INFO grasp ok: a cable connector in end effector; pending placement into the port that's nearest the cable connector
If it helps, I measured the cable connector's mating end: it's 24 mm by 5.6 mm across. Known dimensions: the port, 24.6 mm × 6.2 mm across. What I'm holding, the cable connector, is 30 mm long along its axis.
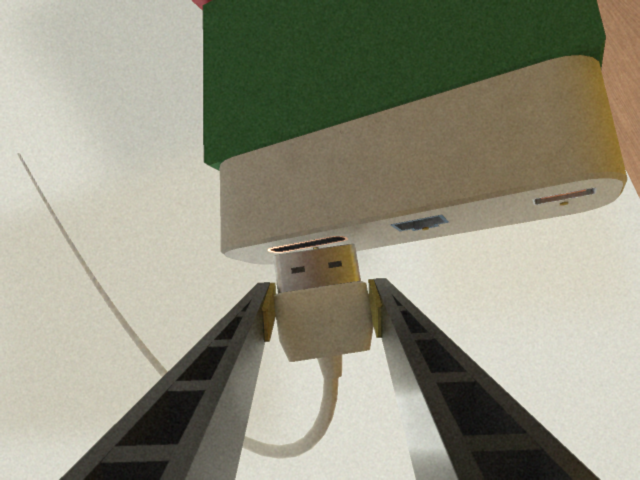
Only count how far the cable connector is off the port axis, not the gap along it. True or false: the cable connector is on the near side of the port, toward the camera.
True
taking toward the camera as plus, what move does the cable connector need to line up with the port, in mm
-4 mm
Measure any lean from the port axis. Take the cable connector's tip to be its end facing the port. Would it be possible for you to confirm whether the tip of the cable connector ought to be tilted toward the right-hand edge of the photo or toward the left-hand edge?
It ought to be tilted toward the right-hand edge.
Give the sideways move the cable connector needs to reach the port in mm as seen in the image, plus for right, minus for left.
-2 mm
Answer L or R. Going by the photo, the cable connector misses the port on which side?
R
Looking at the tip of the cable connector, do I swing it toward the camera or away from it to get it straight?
Away
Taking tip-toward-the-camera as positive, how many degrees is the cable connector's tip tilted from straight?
4 degrees
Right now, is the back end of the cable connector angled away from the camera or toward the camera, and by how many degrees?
Away from the camera, 4 degrees
